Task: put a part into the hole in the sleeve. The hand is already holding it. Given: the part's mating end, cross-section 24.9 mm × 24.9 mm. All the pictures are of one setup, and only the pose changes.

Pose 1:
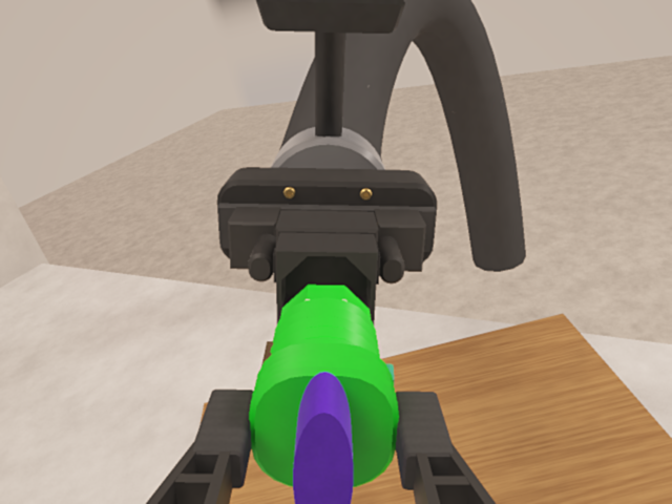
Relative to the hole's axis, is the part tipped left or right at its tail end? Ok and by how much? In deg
0°
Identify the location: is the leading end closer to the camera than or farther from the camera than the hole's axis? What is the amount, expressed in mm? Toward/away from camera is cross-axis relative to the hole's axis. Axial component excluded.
0.0 mm
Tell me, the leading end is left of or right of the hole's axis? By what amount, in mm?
0.0 mm
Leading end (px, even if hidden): [325, 322]
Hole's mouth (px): [326, 297]
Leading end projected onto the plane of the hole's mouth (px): [326, 297]
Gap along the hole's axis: 16.6 mm

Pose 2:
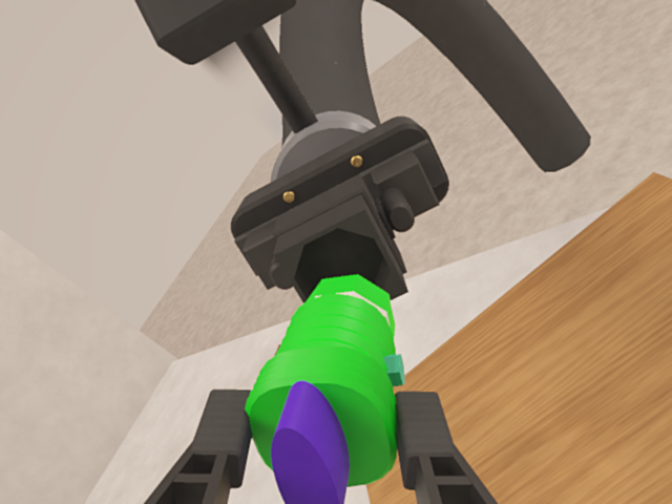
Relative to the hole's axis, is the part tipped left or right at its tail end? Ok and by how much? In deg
10° left
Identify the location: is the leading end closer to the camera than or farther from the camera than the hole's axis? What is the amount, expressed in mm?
4.5 mm farther
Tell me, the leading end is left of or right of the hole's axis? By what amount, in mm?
1.7 mm right
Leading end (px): [350, 312]
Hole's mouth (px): [342, 273]
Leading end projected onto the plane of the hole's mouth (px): [348, 286]
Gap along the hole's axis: 18.2 mm

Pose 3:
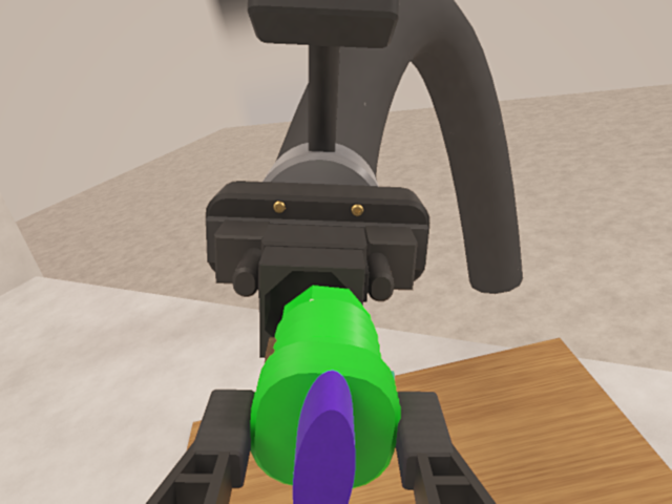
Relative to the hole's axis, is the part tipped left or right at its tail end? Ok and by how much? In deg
0°
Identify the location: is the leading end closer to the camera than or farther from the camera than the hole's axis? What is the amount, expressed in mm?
1.5 mm closer
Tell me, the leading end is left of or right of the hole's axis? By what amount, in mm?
4.8 mm right
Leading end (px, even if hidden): [326, 324]
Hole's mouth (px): [310, 314]
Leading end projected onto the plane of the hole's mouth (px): [326, 311]
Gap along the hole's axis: 9.2 mm

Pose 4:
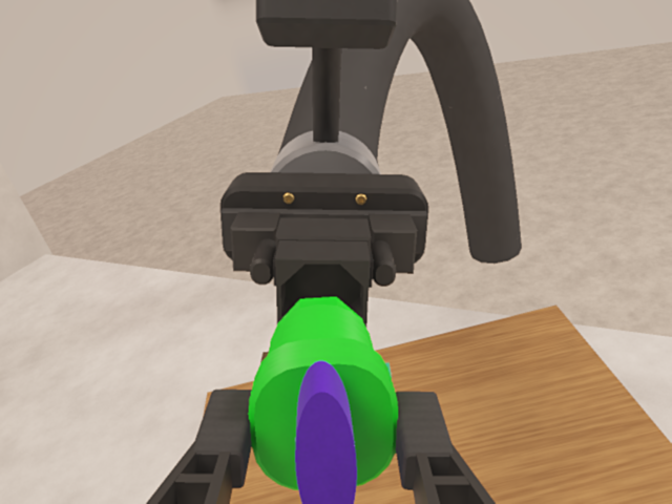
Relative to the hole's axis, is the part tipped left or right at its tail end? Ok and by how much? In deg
2° right
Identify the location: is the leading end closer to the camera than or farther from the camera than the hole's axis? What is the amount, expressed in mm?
3.5 mm closer
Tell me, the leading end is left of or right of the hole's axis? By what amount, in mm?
0.2 mm left
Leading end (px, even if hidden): [320, 336]
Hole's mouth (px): [322, 301]
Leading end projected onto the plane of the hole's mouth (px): [322, 292]
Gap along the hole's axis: 28.9 mm

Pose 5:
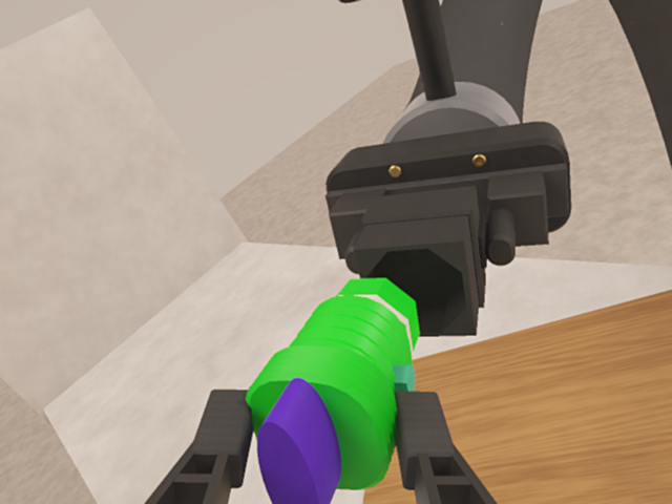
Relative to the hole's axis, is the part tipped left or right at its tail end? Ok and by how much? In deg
4° left
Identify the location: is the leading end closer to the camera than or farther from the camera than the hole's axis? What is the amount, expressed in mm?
4.8 mm farther
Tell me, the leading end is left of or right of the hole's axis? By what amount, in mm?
8.8 mm left
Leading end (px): [375, 315]
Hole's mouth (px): [415, 293]
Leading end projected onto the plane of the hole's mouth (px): [382, 296]
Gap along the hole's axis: 10.4 mm

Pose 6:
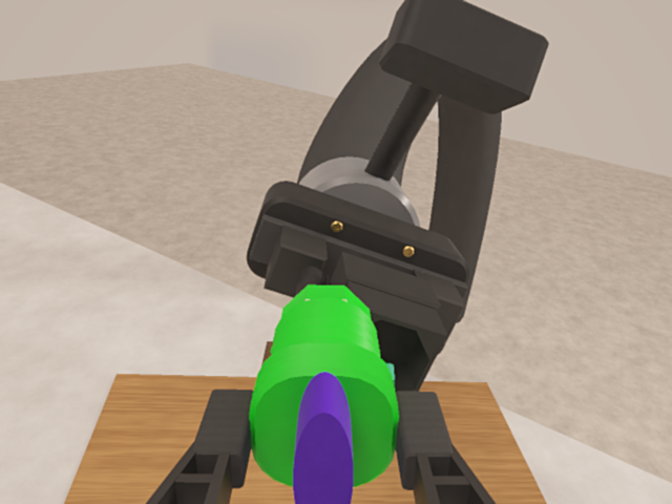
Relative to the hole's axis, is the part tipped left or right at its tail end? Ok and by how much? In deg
2° left
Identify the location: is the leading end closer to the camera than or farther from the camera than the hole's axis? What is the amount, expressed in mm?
20.3 mm closer
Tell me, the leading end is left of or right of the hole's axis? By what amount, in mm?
14.9 mm left
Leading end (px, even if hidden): [325, 322]
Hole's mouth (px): [381, 362]
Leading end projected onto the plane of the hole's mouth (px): [325, 313]
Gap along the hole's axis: 5.4 mm

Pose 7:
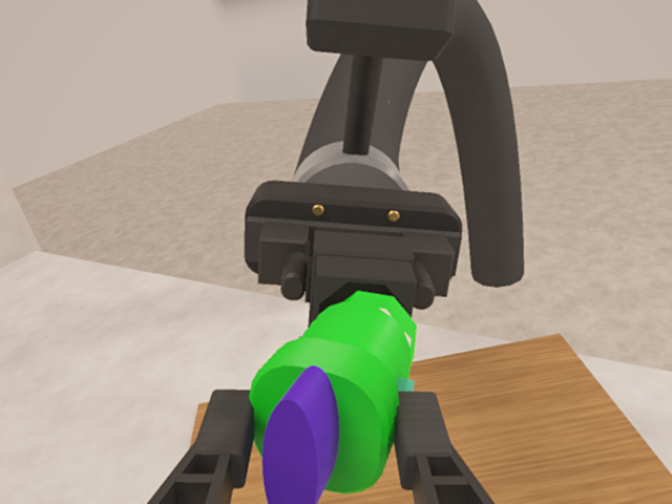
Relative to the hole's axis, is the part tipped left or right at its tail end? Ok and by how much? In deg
19° left
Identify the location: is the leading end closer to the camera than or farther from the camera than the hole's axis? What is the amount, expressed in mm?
6.2 mm closer
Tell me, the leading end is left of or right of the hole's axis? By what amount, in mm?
3.4 mm right
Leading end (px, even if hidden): [374, 331]
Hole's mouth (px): [361, 323]
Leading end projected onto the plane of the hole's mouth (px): [369, 304]
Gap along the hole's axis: 17.5 mm

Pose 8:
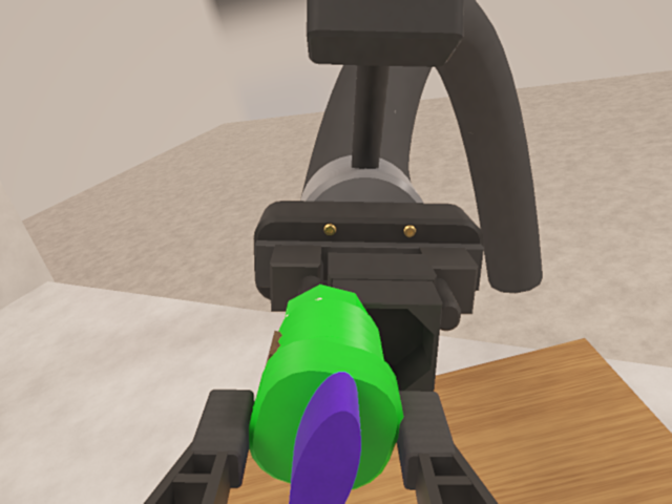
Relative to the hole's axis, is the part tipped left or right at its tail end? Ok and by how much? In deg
0°
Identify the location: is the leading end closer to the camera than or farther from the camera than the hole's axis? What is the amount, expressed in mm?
11.2 mm closer
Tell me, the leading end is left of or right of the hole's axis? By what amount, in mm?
16.8 mm left
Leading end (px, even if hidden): [326, 324]
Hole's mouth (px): [385, 351]
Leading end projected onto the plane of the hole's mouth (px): [326, 323]
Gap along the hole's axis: 0.7 mm
